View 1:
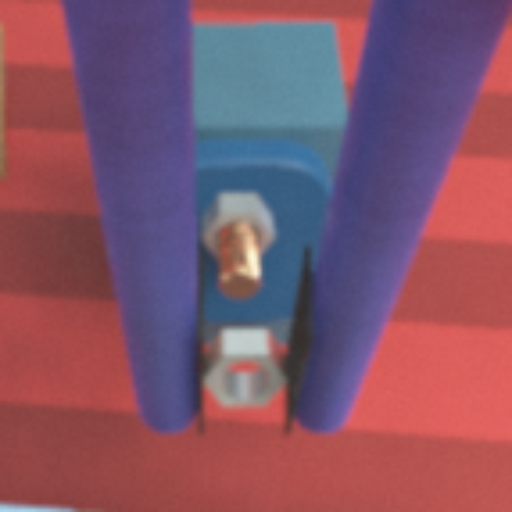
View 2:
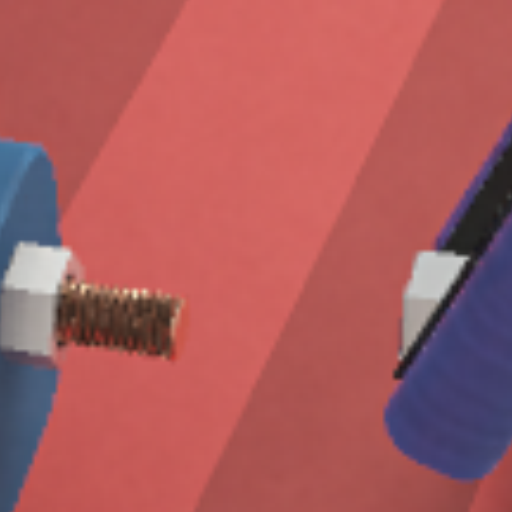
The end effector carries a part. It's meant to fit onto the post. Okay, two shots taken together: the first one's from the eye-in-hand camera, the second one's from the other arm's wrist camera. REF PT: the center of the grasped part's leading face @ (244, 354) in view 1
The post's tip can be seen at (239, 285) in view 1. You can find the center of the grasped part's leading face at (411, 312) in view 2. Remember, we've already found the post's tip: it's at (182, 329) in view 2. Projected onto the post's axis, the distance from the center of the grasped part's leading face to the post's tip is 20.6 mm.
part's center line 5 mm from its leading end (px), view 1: (245, 380)
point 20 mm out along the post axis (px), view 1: (243, 385)
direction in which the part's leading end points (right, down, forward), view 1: [0.00, -0.78, 0.63]
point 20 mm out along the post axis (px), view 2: (405, 365)
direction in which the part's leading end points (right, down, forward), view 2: [-0.96, -0.10, 0.26]
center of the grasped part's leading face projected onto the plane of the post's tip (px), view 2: (178, 276)
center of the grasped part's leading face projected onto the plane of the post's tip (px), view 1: (240, 250)
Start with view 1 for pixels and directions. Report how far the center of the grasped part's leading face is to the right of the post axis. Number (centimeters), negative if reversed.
0.0
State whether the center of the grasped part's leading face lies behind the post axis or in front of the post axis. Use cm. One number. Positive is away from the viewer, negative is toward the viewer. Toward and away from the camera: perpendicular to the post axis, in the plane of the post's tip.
-0.7
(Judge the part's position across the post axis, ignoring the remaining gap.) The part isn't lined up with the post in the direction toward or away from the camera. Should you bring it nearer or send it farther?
Farther
